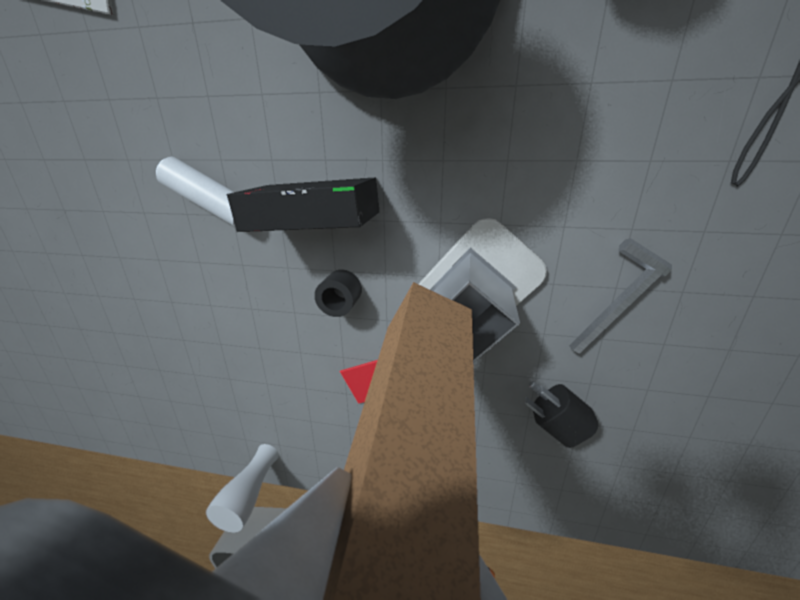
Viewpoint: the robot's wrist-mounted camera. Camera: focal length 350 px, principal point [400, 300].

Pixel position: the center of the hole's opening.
[470, 324]
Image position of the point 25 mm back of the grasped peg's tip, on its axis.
[422, 355]
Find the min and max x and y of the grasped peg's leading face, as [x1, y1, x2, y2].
[387, 281, 471, 352]
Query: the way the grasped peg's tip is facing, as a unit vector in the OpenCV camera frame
[0.15, -0.52, 0.84]
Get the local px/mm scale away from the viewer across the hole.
1.8
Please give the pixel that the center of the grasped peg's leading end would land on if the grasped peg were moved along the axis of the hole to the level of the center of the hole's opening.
[431, 306]
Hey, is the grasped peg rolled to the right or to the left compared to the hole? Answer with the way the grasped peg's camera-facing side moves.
left
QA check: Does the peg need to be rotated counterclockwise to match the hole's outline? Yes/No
No
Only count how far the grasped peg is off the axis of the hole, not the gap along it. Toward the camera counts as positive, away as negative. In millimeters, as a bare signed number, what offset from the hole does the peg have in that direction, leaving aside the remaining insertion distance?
7.0
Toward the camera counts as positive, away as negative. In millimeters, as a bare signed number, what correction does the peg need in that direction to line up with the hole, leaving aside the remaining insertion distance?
-7.0
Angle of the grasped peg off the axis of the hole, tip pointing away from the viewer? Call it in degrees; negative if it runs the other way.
-7.1
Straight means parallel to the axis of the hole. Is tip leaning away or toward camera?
toward
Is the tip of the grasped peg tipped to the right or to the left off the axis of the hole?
left
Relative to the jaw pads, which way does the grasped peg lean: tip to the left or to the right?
left
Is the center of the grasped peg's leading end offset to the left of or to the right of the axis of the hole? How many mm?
20.1 mm left
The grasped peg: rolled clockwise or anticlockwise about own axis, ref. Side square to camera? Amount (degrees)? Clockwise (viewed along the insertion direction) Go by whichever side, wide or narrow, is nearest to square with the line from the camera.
19.9° clockwise
